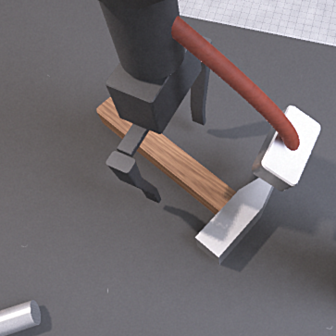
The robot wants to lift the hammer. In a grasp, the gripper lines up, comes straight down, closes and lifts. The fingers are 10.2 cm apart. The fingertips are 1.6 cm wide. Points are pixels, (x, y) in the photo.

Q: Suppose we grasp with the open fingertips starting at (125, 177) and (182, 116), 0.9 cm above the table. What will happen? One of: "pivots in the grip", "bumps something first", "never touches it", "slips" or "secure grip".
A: pivots in the grip
